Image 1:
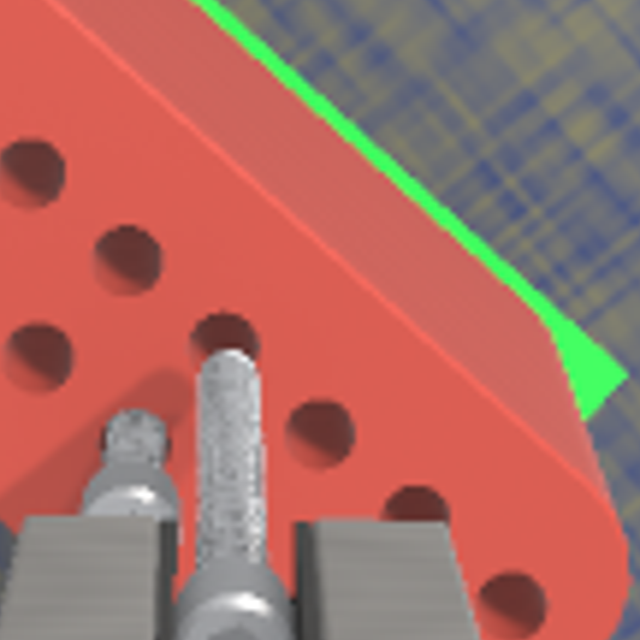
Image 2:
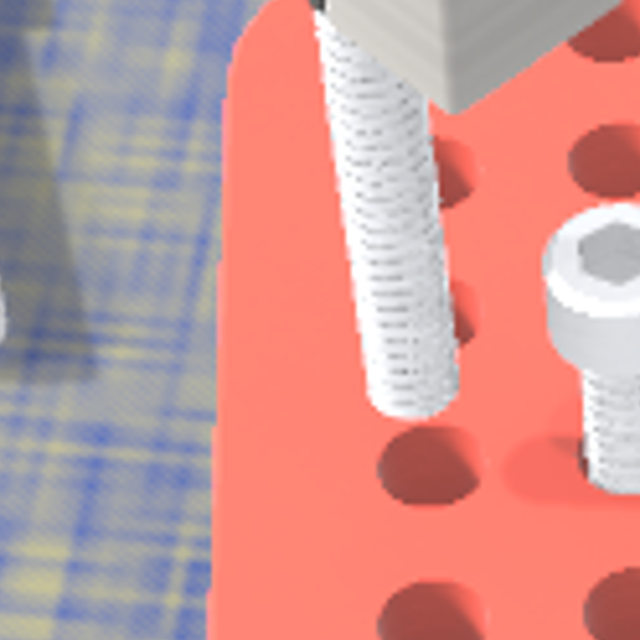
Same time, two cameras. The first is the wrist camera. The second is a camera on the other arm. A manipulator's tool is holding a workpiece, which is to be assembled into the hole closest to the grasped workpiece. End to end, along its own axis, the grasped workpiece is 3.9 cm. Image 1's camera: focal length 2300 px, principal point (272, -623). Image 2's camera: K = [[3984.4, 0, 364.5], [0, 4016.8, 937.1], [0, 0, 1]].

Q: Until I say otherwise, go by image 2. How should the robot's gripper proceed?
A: It's lined up and straight, so push it straight in.

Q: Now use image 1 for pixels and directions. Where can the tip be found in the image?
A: (228, 379)

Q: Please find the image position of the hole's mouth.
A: (223, 348)

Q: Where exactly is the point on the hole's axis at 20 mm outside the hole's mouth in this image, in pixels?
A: (225, 466)

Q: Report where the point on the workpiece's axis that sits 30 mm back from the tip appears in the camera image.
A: (232, 581)

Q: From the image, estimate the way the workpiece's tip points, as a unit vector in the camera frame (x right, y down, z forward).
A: [-0.03, -0.02, 1.00]

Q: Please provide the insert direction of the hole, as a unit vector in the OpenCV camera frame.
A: [-0.03, -0.01, 1.00]

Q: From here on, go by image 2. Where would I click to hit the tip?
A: (414, 387)

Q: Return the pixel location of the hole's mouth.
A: (431, 465)

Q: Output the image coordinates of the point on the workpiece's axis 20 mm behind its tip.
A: (378, 109)

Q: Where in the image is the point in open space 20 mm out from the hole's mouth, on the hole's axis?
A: (396, 200)

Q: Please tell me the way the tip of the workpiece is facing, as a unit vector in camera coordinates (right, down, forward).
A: [0.10, 0.56, 0.82]

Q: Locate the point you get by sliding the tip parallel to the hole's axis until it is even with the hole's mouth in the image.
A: (425, 463)

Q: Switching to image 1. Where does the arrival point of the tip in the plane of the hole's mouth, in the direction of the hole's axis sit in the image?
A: (228, 346)

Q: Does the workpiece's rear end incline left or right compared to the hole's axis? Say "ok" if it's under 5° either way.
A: ok
